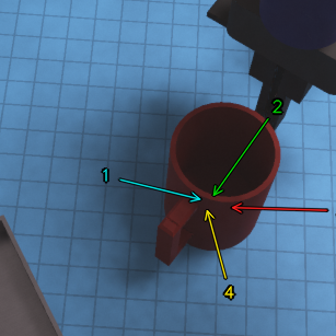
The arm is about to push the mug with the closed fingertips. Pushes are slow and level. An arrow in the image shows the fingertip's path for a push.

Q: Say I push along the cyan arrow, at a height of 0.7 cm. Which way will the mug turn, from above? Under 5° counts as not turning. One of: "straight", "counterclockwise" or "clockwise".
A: clockwise
